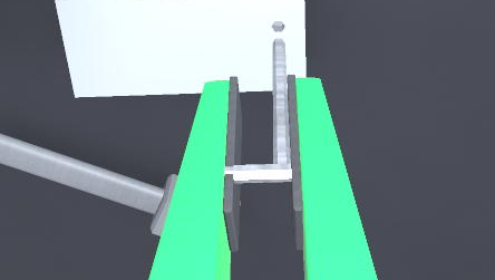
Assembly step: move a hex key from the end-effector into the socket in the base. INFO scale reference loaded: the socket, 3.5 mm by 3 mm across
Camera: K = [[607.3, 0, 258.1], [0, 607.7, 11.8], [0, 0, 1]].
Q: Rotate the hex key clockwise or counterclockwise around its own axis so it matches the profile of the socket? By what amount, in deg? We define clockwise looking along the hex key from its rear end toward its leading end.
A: 0.0°
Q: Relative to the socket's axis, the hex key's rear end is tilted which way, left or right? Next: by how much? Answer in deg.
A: 0.0°
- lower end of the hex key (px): (278, 43)
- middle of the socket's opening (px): (278, 26)
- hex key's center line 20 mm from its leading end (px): (280, 87)
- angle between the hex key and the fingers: 16.6°
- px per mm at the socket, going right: 3.9
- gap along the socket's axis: 9.3 mm
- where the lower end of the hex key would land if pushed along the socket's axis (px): (278, 26)
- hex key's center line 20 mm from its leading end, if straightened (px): (280, 87)
